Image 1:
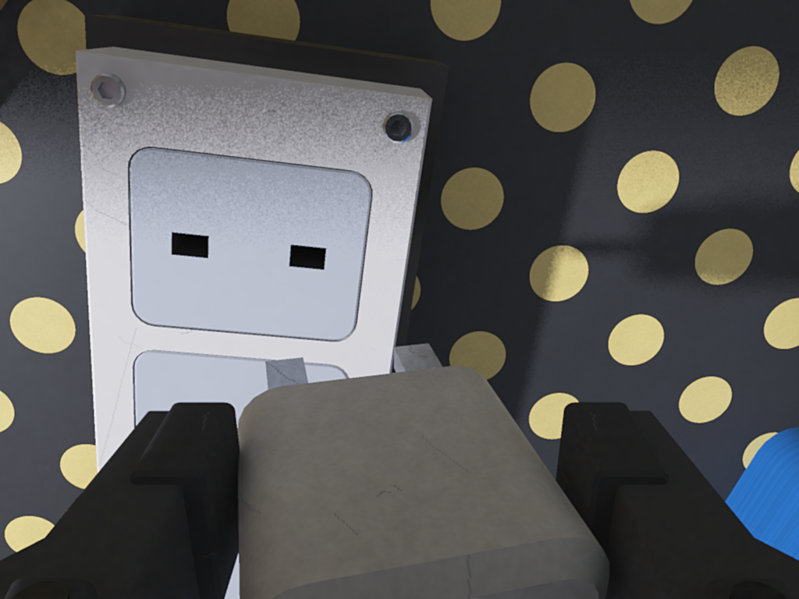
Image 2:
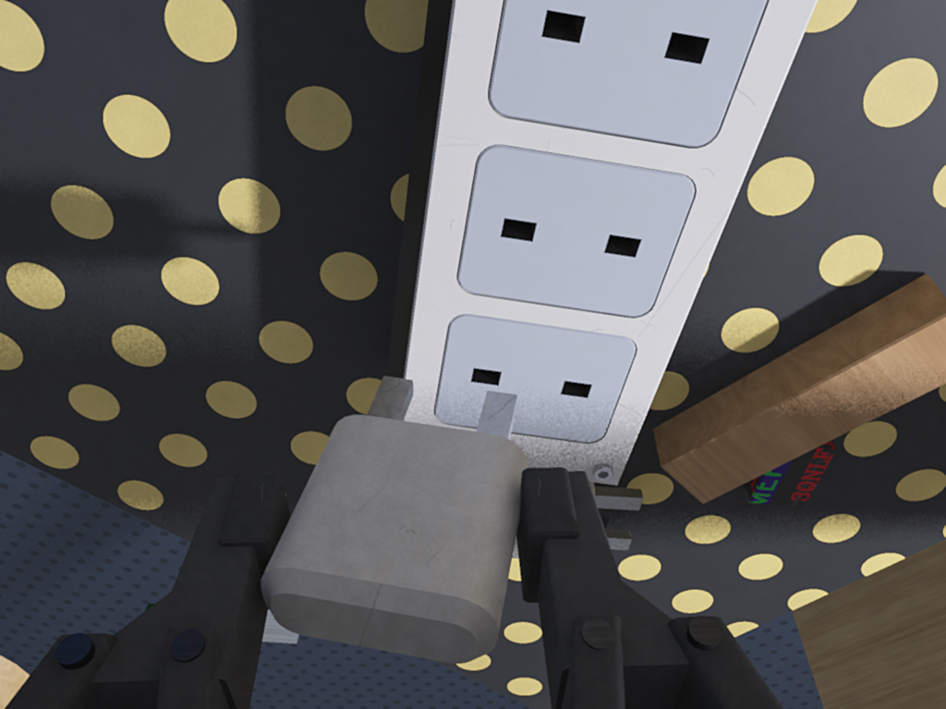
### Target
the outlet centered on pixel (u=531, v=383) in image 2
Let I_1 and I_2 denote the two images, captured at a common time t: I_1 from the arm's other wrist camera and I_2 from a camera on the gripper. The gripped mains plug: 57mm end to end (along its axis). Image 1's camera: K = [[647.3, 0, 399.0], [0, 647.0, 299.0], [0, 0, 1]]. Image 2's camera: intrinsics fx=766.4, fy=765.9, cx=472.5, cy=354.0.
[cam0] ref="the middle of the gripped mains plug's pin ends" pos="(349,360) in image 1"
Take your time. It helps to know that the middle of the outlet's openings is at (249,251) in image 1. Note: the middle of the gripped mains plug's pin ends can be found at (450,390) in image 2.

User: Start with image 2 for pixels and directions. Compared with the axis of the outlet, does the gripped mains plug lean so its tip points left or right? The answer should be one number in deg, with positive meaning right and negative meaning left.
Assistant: 8.9
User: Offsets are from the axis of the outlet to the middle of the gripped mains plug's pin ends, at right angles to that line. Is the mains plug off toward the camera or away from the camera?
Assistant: toward the camera
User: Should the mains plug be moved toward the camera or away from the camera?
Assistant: away from the camera
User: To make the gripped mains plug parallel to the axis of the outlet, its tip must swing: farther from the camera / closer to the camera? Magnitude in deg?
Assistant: 1.1 degrees closer
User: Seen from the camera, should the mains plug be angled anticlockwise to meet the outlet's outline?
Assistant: No
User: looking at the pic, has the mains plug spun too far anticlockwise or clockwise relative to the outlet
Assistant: anticlockwise
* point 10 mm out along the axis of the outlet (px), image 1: (241,269)
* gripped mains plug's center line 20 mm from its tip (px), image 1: (371,426)
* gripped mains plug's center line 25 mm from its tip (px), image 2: (421,478)
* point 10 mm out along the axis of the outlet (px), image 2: (532,411)
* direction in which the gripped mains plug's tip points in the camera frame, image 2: [0.19, -0.60, 0.77]
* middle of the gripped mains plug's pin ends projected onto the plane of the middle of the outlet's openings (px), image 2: (455,334)
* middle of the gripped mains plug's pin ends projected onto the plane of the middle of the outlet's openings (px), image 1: (348,314)
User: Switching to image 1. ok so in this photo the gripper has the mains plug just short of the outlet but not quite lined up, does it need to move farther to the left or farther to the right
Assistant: farther to the left
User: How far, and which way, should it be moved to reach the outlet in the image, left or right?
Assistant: 20.9 mm left
